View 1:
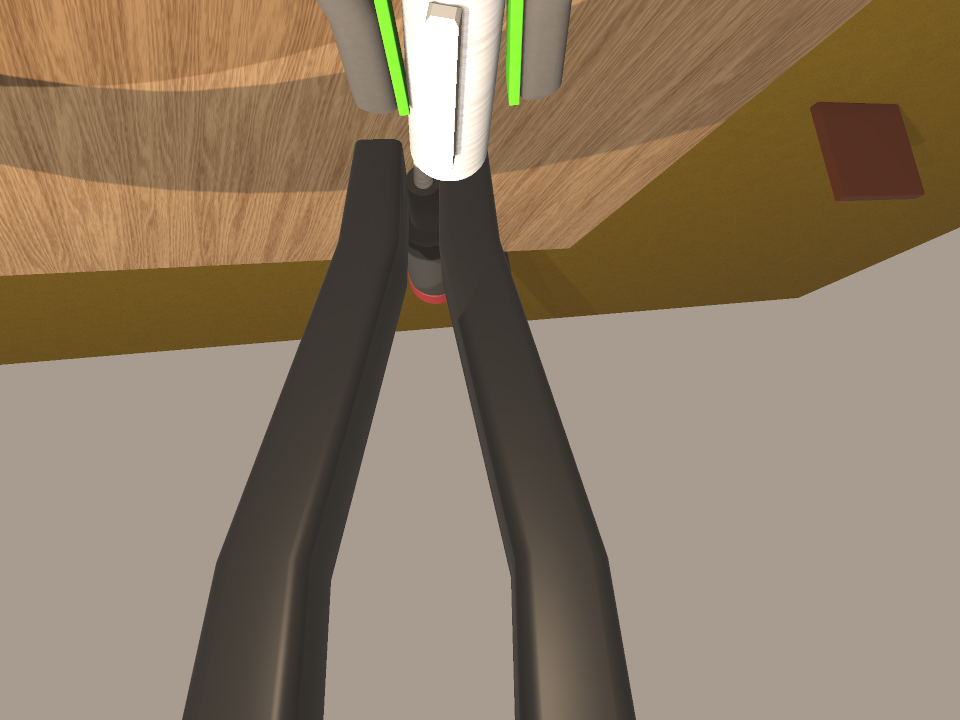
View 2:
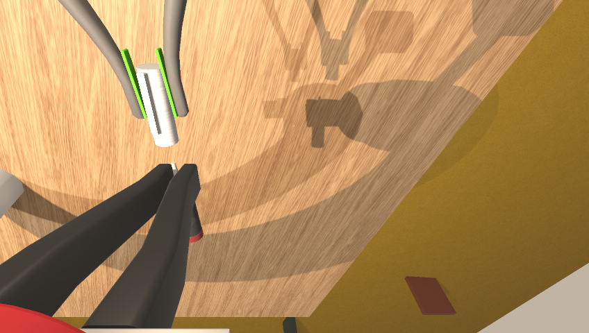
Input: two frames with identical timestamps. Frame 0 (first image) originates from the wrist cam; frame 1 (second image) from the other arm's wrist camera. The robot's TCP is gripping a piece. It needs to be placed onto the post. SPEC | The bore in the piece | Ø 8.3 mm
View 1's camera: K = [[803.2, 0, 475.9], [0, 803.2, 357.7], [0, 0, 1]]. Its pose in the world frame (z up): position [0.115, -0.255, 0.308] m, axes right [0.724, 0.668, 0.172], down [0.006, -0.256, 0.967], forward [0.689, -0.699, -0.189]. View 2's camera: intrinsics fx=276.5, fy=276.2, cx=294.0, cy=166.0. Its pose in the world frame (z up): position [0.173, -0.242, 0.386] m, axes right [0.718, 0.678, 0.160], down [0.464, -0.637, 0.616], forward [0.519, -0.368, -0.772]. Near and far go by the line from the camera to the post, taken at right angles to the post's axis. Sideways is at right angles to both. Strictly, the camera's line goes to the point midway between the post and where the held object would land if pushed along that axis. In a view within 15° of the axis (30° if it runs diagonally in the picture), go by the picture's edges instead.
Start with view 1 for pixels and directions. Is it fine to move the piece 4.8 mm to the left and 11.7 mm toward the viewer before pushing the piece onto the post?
No. That move goes the wrong way. Swing the piece's tail end 3 deg to the left, pivoting on its leading end. Move the piece 4.8 mm to the left and 11.7 mm away from the viewer. Then push it straight on.

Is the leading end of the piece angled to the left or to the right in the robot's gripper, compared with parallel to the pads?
left
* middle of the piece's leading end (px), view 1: [448, 147]
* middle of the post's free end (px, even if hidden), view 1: [419, 151]
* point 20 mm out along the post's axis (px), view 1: [411, 85]
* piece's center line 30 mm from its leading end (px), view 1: [453, 9]
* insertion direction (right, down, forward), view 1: [0.00, 0.25, 0.97]
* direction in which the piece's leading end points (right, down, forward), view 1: [-0.05, 0.27, 0.96]
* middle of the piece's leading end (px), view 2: [167, 141]
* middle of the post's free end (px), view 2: [173, 162]
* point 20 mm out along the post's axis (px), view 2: [164, 133]
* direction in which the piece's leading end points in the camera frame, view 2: [-0.06, 0.83, 0.56]
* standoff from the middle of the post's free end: 21.2 mm
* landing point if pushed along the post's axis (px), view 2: [176, 173]
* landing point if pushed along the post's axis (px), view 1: [452, 208]

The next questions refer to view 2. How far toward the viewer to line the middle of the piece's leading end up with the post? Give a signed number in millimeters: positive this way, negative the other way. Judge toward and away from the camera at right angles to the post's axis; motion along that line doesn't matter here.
-12.7

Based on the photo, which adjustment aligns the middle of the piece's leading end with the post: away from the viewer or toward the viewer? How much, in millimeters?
away, 12.7 mm

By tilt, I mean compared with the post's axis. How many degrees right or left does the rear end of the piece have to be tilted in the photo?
3° left.

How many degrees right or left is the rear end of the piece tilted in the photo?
3° right.
